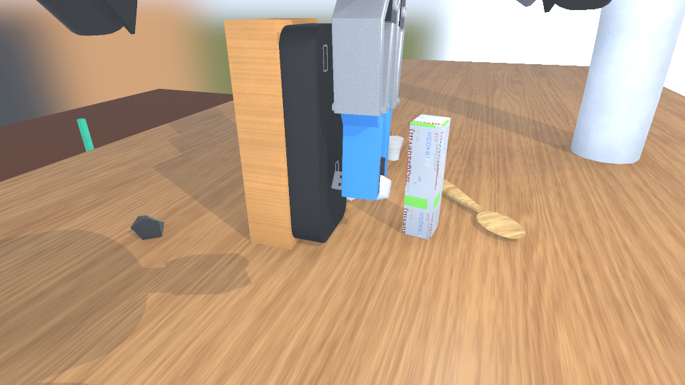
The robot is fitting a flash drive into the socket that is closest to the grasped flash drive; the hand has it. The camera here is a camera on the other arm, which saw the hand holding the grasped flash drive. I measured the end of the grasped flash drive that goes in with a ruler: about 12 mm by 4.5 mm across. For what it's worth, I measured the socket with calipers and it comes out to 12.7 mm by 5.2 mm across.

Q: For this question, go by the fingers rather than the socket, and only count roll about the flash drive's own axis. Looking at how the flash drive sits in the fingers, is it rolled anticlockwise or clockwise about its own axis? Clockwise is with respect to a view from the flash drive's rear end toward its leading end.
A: clockwise
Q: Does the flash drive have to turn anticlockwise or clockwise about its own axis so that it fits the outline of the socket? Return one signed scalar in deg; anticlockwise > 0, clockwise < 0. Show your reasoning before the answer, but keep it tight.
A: Across its leading end, its midline runs from (332, 188) to (335, 171)
Matched to the socket, that would run from (334, 187) to (333, 171)
So it's rolled about 31° clockwise
Final answer: +31
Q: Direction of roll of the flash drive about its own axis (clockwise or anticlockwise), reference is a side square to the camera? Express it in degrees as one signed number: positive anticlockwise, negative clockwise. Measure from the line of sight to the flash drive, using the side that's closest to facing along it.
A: -6
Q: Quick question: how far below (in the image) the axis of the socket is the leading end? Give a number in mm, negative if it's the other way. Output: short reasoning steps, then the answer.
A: Leading end at (334, 179), socket at (336, 171)
Gap along the axis ≈ 0.5 mm
Pushed straight in, it lands at (333, 179)
Its miss has a component of 8.8 px toward the bottom of the picture
Scale that way ≈ 1.45 px/mm
Offset = 8.8 / 1.45 = 6.1 mm
Final answer: +6.1
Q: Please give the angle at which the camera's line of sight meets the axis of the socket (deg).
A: 72°
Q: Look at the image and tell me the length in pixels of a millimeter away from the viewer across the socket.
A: 0.4
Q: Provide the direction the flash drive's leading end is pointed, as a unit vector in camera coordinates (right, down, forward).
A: [-0.92, -0.17, 0.35]
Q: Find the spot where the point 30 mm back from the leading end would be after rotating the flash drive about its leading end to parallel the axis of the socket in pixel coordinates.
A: (376, 185)
